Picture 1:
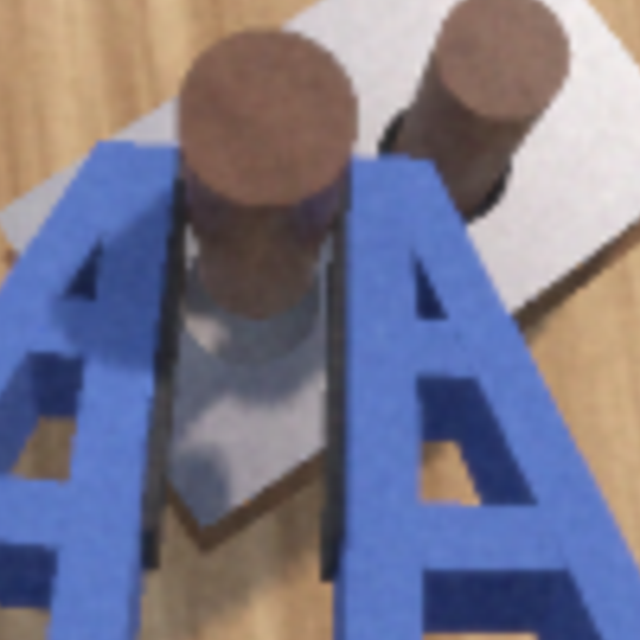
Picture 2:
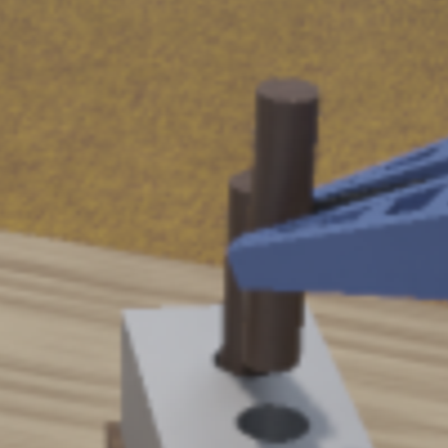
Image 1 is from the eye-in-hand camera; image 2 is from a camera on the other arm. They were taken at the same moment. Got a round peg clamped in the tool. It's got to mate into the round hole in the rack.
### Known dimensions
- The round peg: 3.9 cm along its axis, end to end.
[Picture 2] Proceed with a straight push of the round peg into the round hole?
Yes. It's lined up and straight, so push it straight in.
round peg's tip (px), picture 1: (257, 260)
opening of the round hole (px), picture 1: (250, 295)
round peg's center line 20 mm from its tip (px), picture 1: (261, 202)
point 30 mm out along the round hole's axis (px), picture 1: (252, 218)
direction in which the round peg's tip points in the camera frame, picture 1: [-0.01, 0.33, 0.94]
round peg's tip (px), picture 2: (271, 358)
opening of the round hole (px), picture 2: (272, 423)
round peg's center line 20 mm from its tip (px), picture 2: (279, 225)
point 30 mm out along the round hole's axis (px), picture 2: (285, 225)
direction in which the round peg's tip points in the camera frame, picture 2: [-0.05, 0.87, 0.50]
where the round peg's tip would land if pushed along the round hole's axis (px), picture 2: (267, 420)
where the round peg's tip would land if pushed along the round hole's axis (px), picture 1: (255, 282)

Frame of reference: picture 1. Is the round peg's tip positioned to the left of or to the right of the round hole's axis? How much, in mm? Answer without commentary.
right, 0.4 mm
